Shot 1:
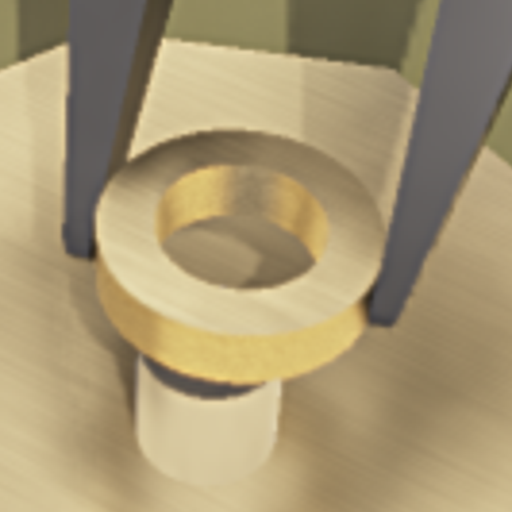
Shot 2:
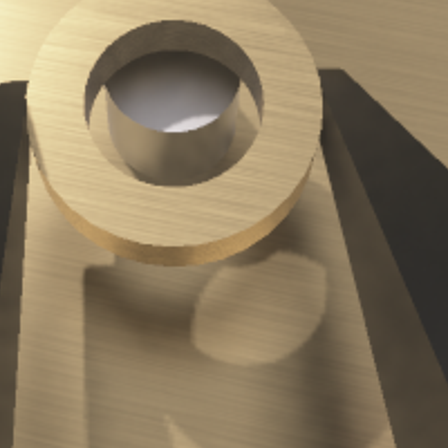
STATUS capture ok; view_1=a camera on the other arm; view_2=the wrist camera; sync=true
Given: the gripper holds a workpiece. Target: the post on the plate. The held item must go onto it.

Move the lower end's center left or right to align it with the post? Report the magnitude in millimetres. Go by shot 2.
left, 0.3 mm
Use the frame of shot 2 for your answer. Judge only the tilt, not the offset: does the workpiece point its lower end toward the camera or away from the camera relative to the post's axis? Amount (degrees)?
away, 1 degree
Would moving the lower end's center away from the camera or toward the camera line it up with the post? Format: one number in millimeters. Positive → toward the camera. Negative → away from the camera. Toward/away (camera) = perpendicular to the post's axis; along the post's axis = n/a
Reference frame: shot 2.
-8.8
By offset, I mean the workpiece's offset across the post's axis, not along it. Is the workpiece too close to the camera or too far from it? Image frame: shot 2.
Too close
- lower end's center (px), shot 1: [236, 274]
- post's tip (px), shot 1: [212, 341]
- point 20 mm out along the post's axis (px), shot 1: [219, 218]
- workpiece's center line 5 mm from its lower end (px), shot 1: [239, 244]
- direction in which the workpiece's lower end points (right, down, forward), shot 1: [-0.08, 0.71, 0.70]
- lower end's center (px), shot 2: [174, 127]
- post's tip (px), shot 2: [172, 67]
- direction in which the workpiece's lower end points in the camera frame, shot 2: [0.04, 0.47, 0.88]
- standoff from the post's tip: 2.2 mm
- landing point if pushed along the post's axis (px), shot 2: [174, 135]
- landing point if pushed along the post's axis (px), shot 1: [235, 287]
